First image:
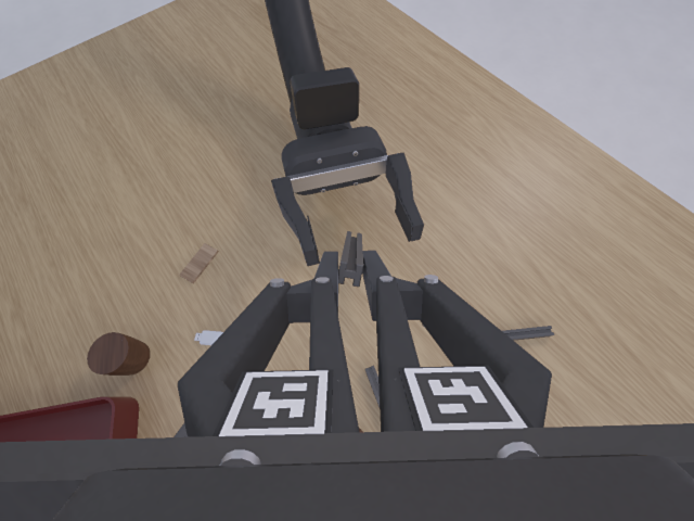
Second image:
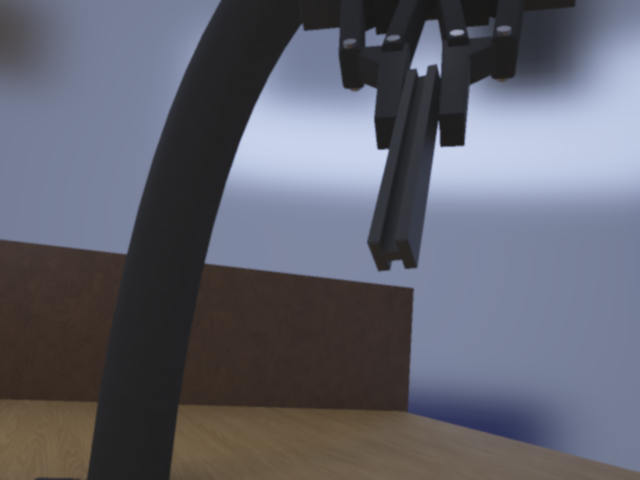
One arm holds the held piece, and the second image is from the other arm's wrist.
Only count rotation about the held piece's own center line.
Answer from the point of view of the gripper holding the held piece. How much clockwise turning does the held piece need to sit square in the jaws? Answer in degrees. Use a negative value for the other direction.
-10

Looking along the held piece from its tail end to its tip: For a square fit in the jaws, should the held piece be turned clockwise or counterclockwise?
counterclockwise
